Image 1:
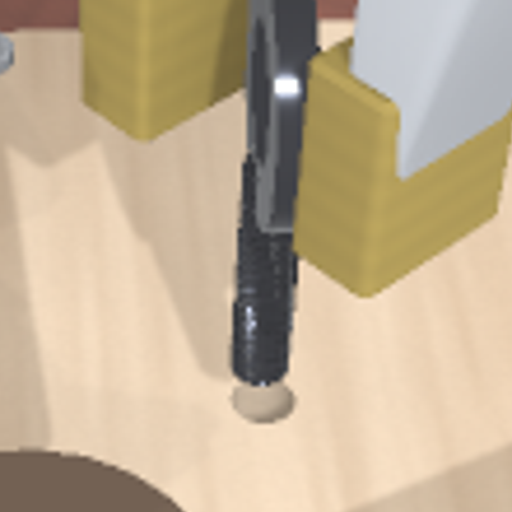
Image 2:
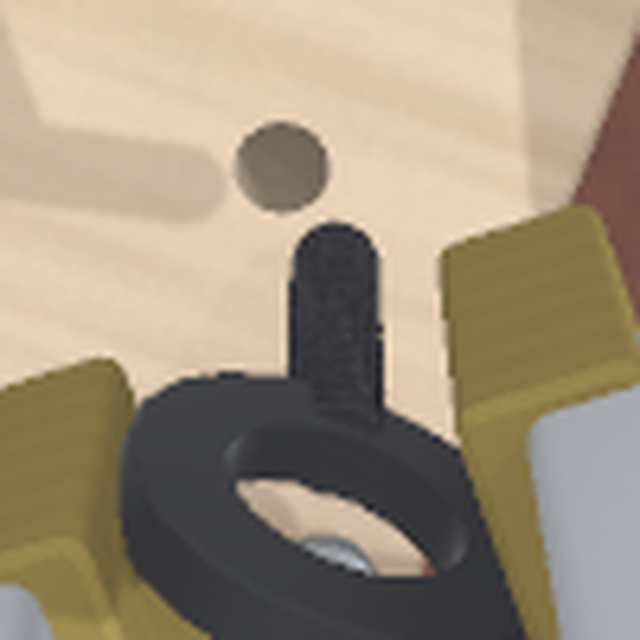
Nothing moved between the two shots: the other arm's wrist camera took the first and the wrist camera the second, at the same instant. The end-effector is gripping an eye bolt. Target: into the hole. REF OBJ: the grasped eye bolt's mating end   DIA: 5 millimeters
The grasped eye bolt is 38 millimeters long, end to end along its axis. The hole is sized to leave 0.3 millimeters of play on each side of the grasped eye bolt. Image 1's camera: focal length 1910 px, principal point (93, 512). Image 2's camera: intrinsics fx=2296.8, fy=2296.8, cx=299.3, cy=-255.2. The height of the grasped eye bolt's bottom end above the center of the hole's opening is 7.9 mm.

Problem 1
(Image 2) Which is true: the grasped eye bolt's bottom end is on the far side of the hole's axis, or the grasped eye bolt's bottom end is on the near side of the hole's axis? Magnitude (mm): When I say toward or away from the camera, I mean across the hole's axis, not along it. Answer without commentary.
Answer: far side, 2.3 mm
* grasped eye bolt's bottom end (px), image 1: (259, 366)
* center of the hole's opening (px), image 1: (263, 400)
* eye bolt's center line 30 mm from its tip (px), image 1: (282, 68)
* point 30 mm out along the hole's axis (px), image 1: (286, 124)
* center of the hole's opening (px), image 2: (281, 168)
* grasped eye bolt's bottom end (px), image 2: (335, 261)
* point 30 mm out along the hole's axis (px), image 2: (269, 412)
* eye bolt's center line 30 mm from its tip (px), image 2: (335, 552)
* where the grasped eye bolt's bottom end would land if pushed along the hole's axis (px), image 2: (334, 206)
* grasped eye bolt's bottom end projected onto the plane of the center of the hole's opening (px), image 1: (254, 431)

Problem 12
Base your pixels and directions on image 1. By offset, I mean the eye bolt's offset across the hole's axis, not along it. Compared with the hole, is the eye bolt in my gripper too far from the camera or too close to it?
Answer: It's too close to the camera.

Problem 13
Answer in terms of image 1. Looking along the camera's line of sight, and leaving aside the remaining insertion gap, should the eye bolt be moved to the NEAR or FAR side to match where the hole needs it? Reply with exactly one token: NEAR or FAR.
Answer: FAR

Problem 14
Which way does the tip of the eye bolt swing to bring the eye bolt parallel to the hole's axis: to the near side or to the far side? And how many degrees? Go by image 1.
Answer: 0 degrees

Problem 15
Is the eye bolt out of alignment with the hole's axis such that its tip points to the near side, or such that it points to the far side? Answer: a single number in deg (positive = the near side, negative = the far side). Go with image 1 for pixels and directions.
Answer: 0
